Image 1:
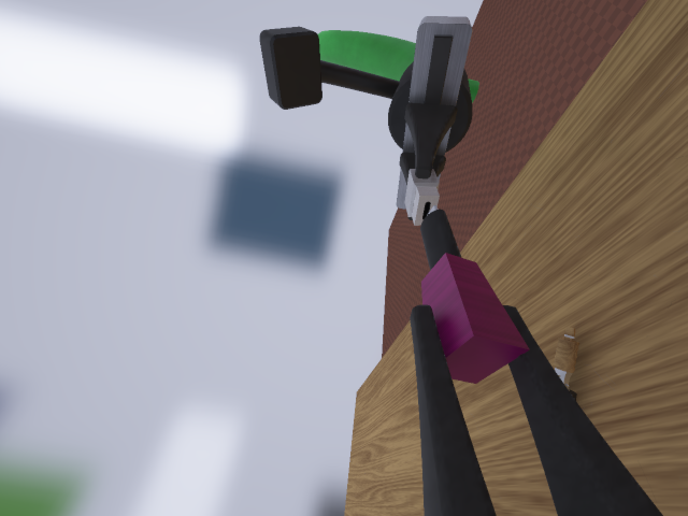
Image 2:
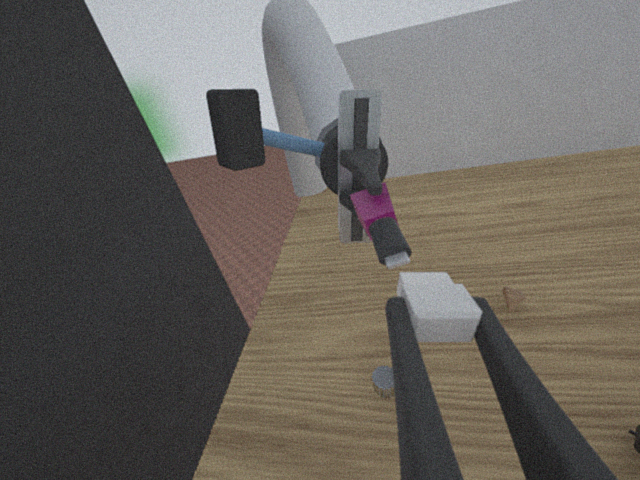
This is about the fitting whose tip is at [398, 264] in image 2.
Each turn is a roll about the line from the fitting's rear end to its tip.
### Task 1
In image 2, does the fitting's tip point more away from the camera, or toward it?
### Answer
Toward
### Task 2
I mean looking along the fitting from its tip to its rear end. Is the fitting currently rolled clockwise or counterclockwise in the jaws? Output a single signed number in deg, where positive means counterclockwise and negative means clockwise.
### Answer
+20
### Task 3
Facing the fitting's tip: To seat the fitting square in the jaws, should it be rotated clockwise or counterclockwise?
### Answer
Clockwise
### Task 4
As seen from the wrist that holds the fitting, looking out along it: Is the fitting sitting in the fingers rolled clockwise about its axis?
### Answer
Yes
